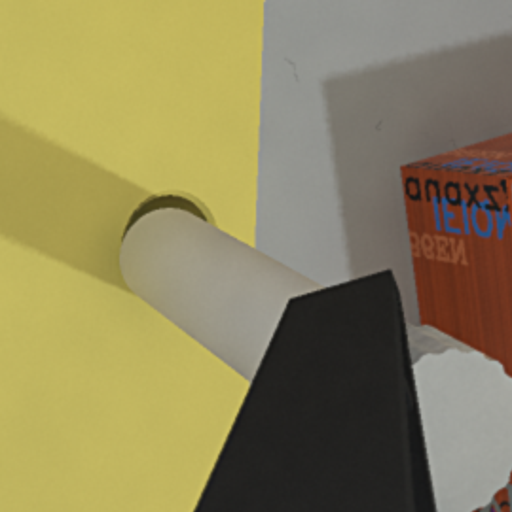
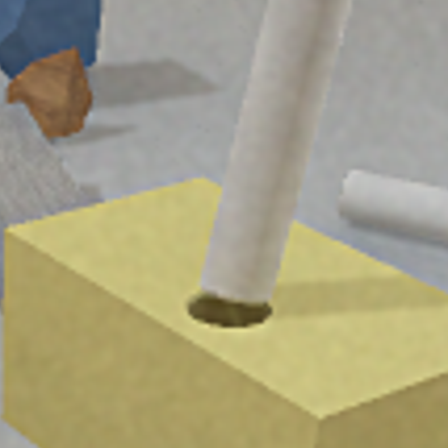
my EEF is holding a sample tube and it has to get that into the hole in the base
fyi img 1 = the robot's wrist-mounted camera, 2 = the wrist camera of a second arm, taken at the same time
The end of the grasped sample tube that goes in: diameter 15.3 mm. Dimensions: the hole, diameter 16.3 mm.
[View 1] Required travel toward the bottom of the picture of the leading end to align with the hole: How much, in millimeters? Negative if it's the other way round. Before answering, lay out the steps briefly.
Leading end at (165, 255), hole at (171, 247)
Gap along the axis ≈ 1.9 mm
Pushed straight in, it lands at (159, 254)
Its miss has a component of 9.0 px toward the bottom of the picture
Scale that way ≈ 6.41 px/mm
Offset = 9.0 / 6.41 = 1.4 mm
So: -1.4
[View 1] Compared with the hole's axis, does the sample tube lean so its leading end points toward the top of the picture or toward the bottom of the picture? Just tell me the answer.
up
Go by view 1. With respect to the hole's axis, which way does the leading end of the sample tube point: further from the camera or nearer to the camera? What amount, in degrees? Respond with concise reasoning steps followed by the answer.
If it were straight, the sample tube would be seen about 33° from end-on
It's seen about 21° from end-on
Its tail end leans 33 - 21 = 12° nearer to the camera, so its leading end points further from the camera
So: further, 12°
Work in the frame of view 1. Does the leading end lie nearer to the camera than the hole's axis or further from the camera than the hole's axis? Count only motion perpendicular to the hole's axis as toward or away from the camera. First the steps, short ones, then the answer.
View 1: leading end at (165, 255), hole at (171, 247)
View 2: leading end at (234, 295), hole at (227, 308)
Let g be the gap along the axis, d the offset away from view 1's camera, and s the offset downward in view 1
s ≈ 1.4 mm
In view 1 it looks -0.6 mm out along the axis: 0.54 g + 0.84 d = -0.6
In view 2 it looks 2.7 mm out along the axis: 0.9 g - 0.23 d + 0.36 s = 2.7
Solving: g = 1.9 mm, d = -2.0 mm
So: nearer
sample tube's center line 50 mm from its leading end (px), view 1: (284, 333)
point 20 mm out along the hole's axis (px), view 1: (244, 261)
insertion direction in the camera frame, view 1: [-0.62, -0.17, 0.76]
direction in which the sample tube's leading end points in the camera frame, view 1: [-0.41, -0.27, 0.87]
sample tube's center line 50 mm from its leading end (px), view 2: (299, 38)
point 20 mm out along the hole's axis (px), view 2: (240, 215)
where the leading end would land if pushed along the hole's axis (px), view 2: (232, 303)
